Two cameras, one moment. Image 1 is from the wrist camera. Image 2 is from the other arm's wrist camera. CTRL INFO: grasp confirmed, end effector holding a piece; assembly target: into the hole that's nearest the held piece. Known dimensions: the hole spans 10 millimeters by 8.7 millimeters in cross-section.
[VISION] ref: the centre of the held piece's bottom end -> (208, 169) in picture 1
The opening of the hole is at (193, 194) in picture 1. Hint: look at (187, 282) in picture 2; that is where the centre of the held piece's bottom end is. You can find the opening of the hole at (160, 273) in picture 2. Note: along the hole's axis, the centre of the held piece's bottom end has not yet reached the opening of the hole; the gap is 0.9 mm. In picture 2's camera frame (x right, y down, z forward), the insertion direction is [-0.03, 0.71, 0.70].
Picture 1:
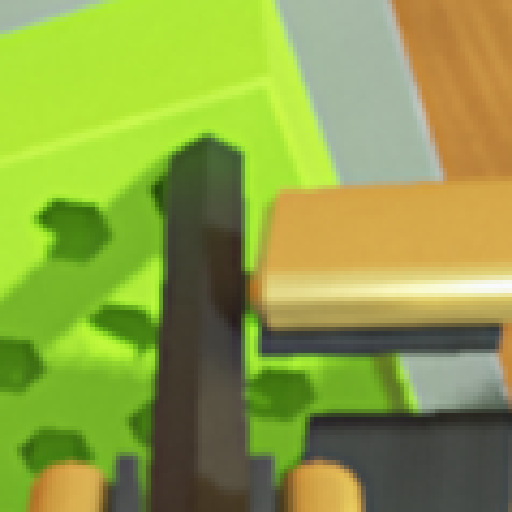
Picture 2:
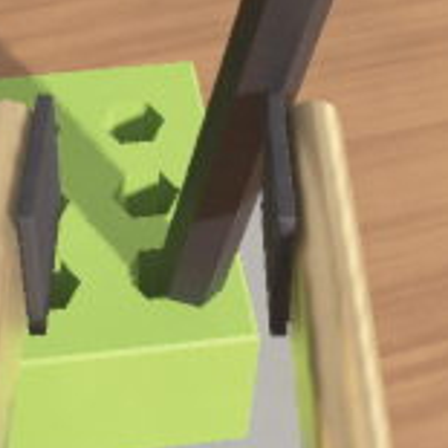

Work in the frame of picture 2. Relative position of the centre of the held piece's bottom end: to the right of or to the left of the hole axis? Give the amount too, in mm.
Right, 3.7 mm
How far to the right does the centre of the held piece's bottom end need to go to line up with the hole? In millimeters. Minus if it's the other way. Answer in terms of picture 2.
-3.7
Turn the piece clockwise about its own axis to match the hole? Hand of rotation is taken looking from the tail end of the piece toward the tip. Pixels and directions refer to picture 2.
No
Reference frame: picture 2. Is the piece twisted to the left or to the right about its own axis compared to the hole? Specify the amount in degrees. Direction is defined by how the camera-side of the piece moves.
Left, 18°
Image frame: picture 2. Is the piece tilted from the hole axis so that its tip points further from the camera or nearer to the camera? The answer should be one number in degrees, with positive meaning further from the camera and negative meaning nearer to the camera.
-1
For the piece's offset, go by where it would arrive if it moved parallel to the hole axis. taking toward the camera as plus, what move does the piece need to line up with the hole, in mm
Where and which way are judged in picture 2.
-2.2 mm
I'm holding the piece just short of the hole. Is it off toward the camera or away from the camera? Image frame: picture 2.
It's off toward the camera.
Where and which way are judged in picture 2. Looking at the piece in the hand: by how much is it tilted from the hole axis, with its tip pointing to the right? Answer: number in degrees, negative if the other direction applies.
-11
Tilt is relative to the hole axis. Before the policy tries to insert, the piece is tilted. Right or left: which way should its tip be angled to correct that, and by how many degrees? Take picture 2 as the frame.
Right, 11 degrees
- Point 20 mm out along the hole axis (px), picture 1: (198, 311)
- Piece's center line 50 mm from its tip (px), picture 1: (200, 420)
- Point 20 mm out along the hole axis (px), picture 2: (162, 174)
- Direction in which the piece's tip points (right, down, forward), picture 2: [-0.21, 0.70, 0.68]
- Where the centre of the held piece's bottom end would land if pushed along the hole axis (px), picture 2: (187, 286)
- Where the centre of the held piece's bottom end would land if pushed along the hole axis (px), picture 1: (207, 164)
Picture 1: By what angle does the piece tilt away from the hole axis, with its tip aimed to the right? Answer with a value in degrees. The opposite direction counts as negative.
2
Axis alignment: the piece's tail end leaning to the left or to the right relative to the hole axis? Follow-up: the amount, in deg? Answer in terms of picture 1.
Left, 2°
